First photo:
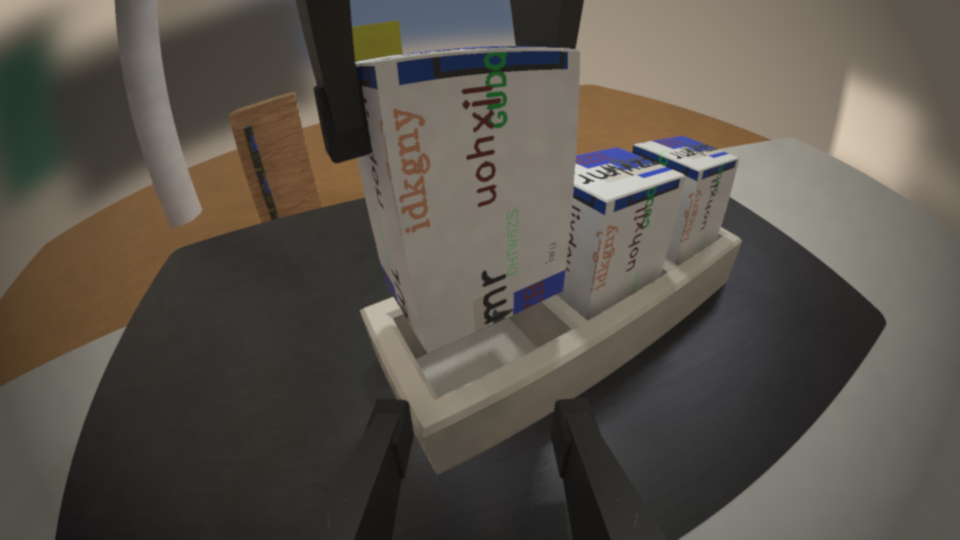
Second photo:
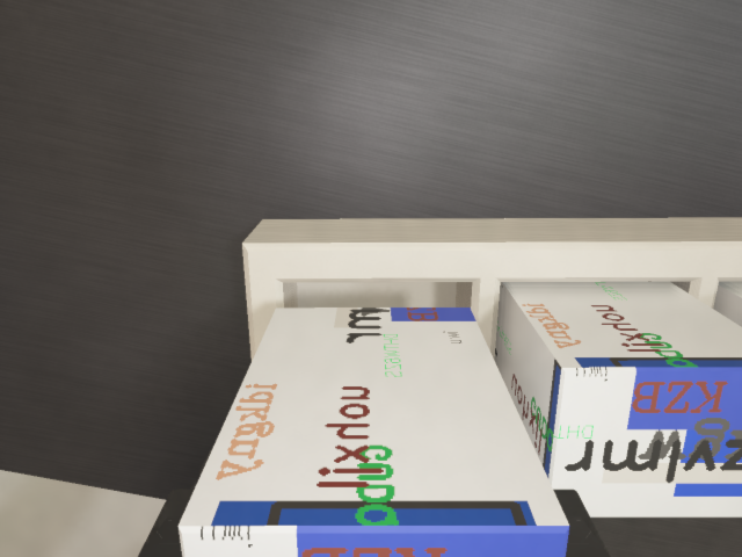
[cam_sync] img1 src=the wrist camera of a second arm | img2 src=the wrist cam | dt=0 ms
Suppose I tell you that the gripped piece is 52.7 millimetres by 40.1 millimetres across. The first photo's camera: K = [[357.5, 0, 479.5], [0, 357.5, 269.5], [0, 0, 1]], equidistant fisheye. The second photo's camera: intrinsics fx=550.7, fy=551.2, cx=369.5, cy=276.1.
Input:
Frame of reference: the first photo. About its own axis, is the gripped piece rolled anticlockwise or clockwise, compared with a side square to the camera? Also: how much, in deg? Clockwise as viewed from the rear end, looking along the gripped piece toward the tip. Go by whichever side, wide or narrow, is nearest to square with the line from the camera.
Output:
26° anticlockwise
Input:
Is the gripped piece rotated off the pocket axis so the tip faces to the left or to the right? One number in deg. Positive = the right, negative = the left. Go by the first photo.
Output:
0
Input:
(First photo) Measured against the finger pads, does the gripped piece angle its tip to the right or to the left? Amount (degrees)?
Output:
0°
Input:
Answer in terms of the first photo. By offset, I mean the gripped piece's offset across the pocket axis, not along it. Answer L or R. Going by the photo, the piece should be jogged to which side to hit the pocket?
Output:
R
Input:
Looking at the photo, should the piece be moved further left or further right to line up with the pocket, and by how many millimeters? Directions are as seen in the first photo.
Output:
Further right, 1.9 mm
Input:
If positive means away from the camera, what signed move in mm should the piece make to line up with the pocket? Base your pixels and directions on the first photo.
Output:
-0.8 mm
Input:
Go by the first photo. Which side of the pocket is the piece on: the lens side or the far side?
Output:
the far side
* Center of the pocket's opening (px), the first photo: (478, 321)
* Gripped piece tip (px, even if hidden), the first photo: (471, 289)
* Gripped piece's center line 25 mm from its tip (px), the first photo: (466, 229)
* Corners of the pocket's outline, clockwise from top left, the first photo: (391, 314), (508, 268), (572, 325), (437, 394)
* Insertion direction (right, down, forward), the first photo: [0.05, 0.80, 0.60]
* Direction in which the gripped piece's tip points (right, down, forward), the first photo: [0.05, 0.80, 0.60]
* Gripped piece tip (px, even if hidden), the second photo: (373, 372)
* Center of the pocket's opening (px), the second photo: (377, 352)
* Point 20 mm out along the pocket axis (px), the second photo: (378, 384)
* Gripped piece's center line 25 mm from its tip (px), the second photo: (373, 422)
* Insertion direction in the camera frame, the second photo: [0.00, -0.32, 0.95]
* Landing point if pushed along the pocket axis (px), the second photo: (373, 347)
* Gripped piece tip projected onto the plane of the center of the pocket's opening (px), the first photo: (473, 320)
